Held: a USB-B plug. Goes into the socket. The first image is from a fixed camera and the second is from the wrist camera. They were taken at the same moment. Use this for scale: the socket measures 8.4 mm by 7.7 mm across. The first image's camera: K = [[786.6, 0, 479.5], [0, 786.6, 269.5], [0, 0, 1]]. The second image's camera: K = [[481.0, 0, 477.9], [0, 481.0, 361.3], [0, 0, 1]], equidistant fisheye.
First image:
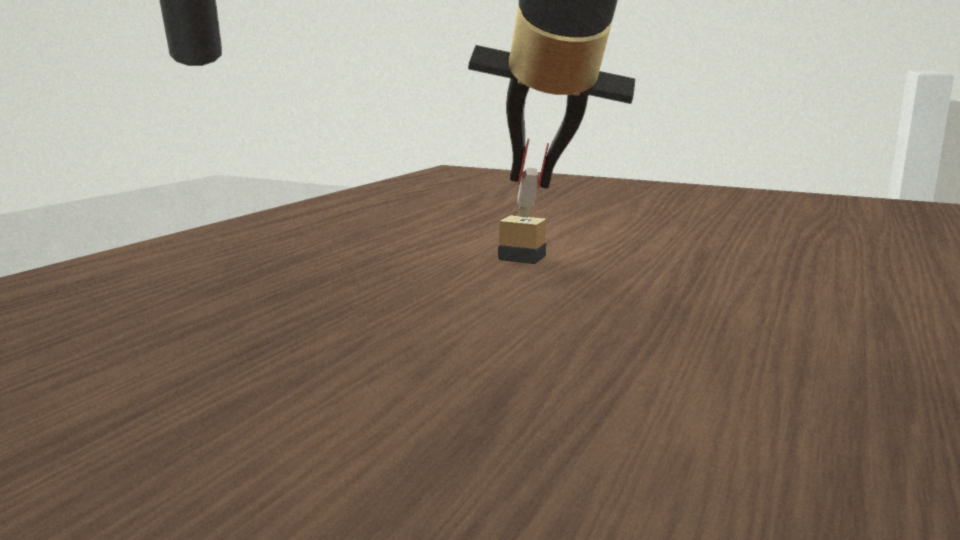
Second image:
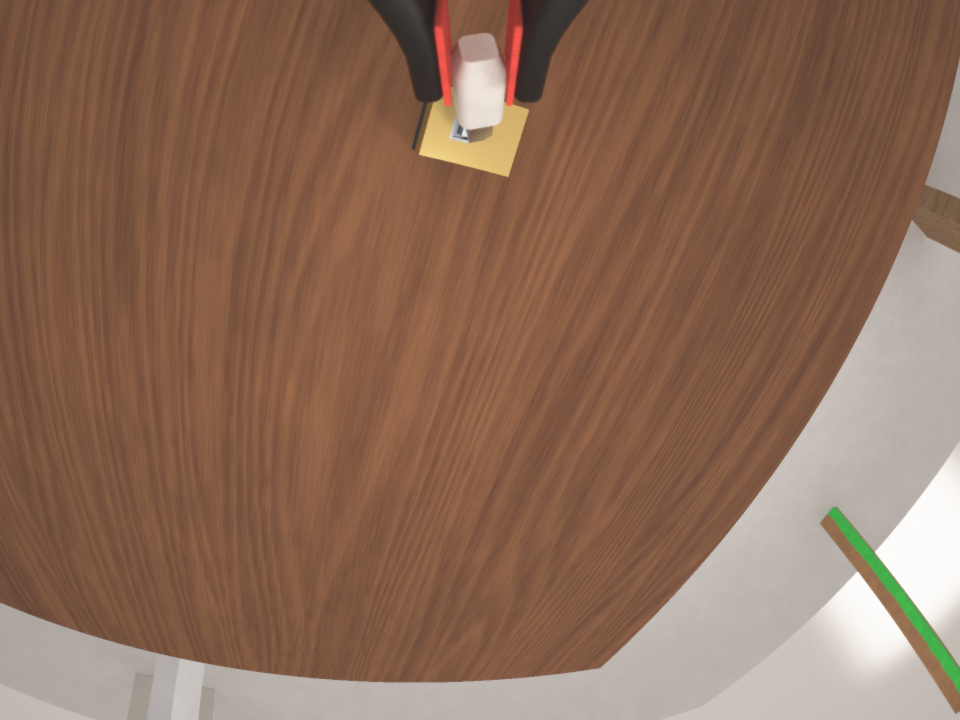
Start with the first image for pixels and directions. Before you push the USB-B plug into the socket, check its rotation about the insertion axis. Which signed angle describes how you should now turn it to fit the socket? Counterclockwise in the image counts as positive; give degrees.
-25°
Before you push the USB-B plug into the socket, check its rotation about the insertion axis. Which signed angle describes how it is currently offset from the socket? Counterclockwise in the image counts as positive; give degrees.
+25°
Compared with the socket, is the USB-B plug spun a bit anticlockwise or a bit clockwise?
anticlockwise
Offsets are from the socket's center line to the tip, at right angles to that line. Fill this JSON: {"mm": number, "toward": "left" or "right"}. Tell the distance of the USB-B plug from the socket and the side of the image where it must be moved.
{"mm": 2.1, "toward": "right"}
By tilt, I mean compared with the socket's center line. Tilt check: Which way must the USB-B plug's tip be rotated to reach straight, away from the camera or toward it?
The tip must be rotated 32° toward the camera.
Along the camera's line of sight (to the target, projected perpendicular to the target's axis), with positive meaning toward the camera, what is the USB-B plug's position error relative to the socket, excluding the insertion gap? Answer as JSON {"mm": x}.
{"mm": -0.9}
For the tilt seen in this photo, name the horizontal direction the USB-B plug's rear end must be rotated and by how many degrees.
Left, 8°
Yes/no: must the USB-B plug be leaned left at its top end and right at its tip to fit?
yes
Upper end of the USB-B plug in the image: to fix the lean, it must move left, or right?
left
